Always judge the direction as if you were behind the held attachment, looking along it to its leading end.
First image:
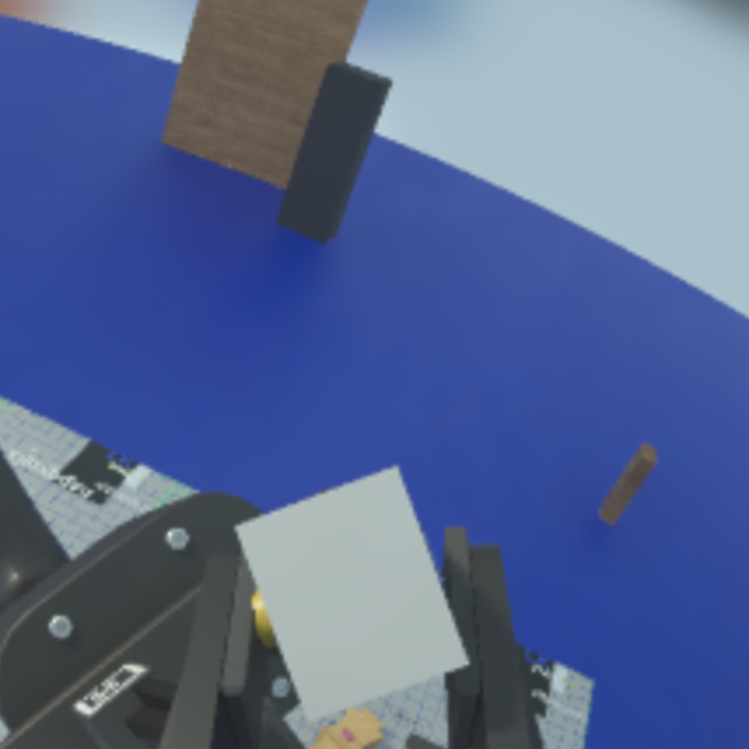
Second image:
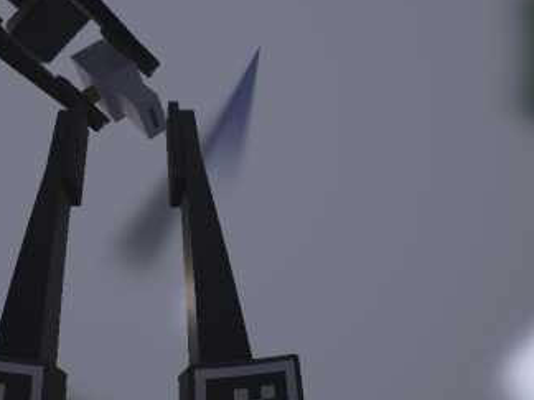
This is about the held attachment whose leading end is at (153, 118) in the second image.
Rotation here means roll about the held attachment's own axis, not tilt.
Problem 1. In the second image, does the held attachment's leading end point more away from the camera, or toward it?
Toward
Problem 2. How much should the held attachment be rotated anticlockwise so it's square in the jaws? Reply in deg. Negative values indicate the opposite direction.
-20
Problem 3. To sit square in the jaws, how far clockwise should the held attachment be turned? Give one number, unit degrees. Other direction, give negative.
20
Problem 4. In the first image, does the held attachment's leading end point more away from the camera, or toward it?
Away
